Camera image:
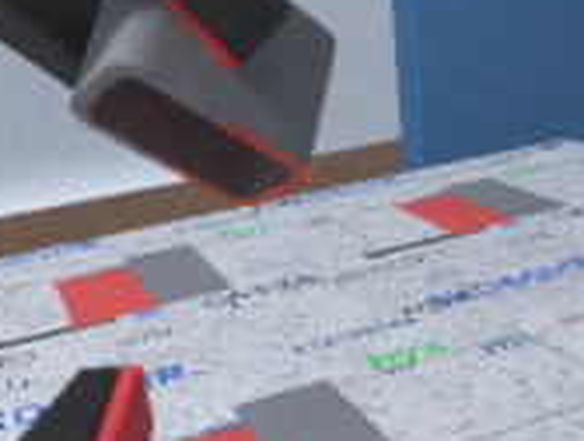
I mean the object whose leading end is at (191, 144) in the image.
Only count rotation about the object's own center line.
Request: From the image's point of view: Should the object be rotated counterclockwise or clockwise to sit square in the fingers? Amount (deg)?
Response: Counterclockwise, 6 degrees

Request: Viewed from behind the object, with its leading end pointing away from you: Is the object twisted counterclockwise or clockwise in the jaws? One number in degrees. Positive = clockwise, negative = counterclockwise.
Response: -6

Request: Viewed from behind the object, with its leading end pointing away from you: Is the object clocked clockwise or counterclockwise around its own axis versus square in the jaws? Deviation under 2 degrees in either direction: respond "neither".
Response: Counterclockwise
